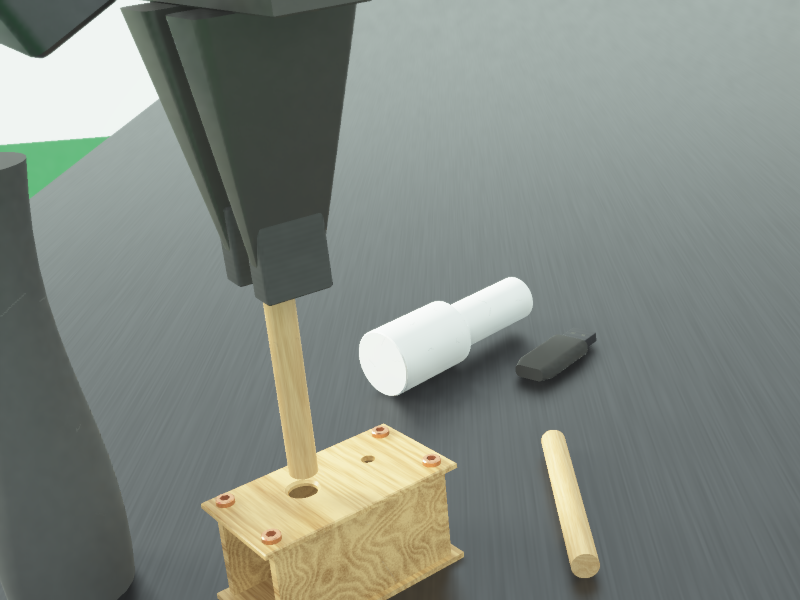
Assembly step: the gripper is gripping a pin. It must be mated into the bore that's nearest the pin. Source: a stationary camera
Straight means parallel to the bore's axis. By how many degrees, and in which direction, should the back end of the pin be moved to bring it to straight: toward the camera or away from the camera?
5°, away from the camera
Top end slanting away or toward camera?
toward
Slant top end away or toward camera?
away
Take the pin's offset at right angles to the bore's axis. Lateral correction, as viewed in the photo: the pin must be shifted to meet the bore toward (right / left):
Left
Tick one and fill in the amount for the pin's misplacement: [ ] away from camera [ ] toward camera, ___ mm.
Toward camera, 3.0 mm
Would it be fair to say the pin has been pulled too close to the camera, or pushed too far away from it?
pulled
